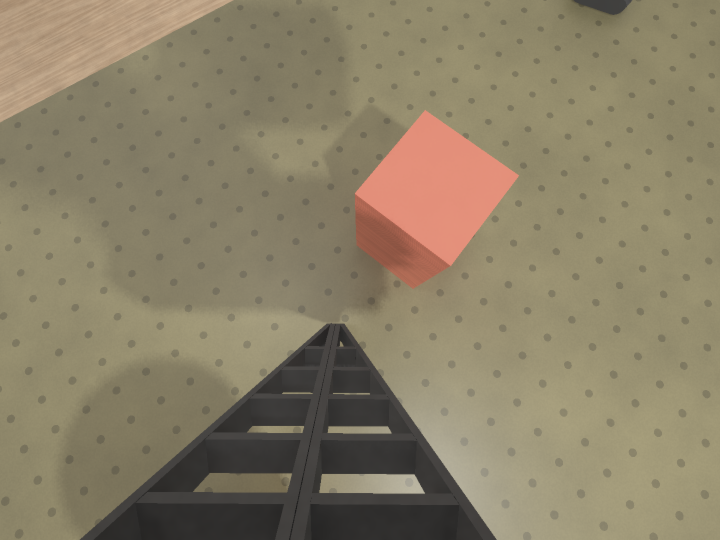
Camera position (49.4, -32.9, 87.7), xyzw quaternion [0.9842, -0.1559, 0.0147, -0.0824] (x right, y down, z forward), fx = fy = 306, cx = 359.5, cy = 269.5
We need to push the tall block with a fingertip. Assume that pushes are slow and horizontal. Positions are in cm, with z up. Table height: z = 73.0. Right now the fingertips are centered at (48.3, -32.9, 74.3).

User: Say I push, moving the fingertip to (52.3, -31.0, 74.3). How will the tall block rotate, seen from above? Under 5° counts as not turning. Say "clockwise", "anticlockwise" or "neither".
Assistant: anticlockwise

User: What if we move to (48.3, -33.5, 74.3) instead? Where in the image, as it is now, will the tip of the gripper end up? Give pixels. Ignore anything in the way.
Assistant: (339, 344)
